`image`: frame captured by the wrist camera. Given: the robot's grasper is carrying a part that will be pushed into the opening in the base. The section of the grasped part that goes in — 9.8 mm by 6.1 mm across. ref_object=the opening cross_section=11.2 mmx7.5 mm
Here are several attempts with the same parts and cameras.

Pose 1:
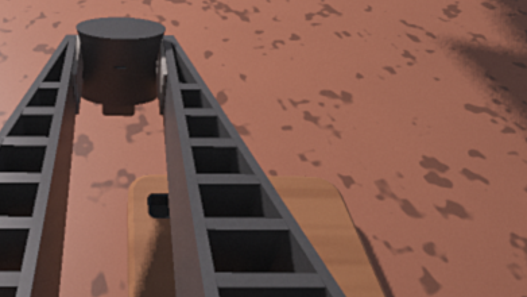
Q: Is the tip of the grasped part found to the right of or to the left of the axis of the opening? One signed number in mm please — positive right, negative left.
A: -16.7
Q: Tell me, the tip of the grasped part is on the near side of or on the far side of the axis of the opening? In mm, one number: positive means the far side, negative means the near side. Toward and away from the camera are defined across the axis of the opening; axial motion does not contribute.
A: +15.8
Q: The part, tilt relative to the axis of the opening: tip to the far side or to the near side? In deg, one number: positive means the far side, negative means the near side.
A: +0.3
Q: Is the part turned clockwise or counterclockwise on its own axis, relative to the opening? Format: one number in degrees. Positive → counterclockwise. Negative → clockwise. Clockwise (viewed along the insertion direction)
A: 0.0
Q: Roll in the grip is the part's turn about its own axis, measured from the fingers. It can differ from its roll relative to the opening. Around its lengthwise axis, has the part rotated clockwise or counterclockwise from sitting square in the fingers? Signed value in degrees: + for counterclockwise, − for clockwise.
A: 0.0
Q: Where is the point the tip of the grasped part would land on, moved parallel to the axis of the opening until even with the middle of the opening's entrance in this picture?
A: (117, 157)

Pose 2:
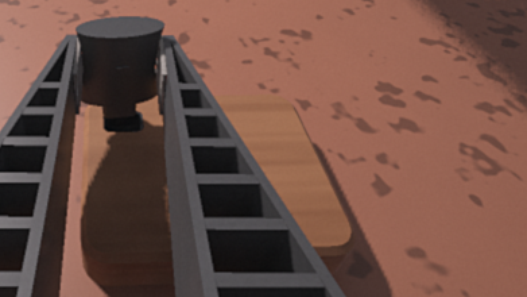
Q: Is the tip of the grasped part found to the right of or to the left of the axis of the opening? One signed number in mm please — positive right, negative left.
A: -1.4
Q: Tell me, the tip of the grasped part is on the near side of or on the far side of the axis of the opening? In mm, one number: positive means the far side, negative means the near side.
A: +0.8
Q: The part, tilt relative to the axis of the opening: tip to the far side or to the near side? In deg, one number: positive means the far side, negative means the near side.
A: -0.5
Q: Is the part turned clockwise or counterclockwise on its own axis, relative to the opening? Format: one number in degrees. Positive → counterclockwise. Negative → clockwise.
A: +5.7
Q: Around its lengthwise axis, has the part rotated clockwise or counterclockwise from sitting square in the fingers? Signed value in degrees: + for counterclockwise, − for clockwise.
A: +8.1
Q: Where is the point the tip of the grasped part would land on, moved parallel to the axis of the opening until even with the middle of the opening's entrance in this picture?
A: (118, 119)
